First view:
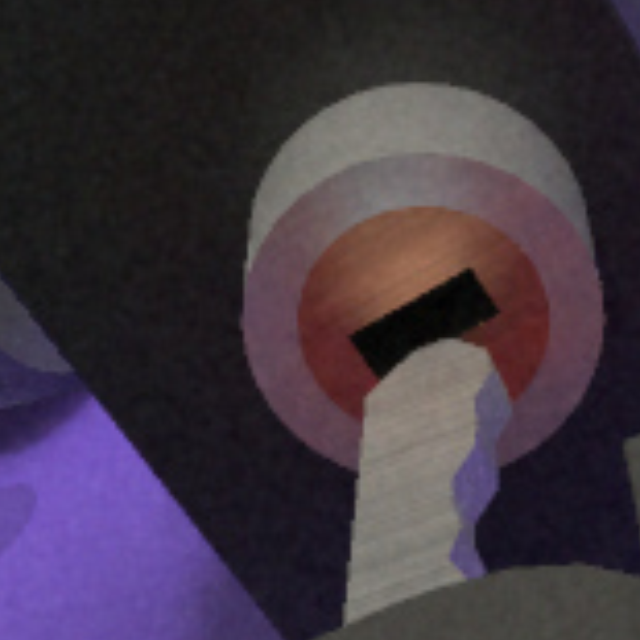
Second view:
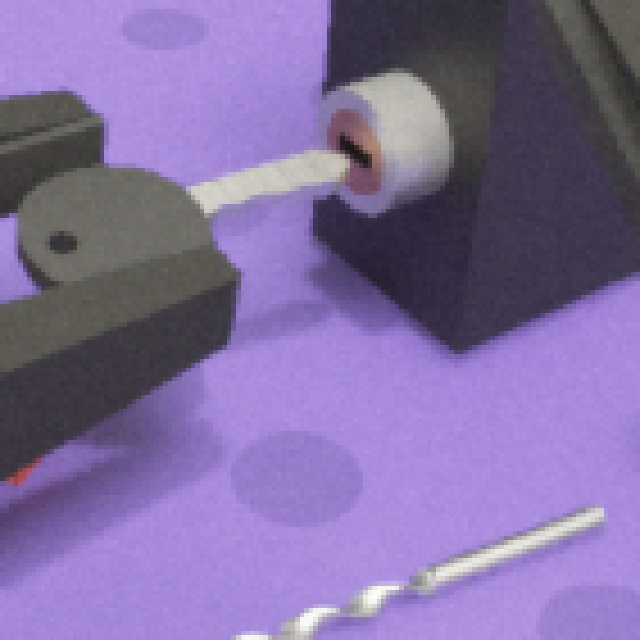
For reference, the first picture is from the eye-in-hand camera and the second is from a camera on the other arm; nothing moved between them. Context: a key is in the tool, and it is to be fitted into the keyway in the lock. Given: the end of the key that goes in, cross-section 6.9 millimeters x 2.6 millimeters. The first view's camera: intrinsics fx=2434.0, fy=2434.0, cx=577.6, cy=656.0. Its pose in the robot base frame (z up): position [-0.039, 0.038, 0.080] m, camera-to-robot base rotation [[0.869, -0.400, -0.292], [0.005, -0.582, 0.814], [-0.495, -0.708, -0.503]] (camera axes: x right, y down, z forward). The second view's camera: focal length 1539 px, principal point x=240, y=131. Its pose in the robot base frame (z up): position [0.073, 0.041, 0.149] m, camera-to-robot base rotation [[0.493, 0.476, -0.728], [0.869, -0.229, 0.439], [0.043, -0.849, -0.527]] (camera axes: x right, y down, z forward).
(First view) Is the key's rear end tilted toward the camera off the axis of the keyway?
No

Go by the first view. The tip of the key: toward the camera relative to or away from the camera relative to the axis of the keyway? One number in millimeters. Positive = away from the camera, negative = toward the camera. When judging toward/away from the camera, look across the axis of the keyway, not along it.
1.5

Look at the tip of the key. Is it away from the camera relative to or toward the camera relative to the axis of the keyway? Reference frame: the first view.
Away

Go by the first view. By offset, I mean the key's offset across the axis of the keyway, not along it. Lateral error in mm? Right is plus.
0.8 mm

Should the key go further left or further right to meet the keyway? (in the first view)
left

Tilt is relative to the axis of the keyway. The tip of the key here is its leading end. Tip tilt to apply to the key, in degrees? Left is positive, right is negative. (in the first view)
+3°

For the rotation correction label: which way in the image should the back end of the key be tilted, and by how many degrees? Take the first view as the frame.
Right, 3°

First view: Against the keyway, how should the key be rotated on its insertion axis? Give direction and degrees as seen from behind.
Anticlockwise 7°
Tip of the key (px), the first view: x=441, y=365
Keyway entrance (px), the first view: x=424, y=324
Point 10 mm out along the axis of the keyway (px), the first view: x=428, y=414
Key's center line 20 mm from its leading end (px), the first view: x=431, y=577
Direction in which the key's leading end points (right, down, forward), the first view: [-0.02, -0.57, 0.82]
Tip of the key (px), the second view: x=344, y=165
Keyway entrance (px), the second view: x=355, y=152
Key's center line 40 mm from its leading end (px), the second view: x=90, y=244
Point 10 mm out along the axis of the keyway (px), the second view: x=298, y=172
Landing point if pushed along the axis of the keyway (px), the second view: x=354, y=162
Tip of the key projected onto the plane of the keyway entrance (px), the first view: x=440, y=349

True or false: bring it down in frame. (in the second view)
False
